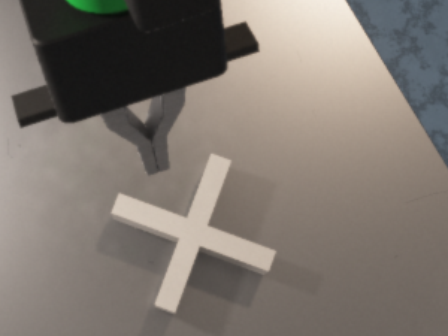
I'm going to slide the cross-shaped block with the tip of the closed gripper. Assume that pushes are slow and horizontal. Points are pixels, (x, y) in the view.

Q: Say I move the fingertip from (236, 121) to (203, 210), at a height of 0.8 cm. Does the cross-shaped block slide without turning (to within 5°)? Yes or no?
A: Yes
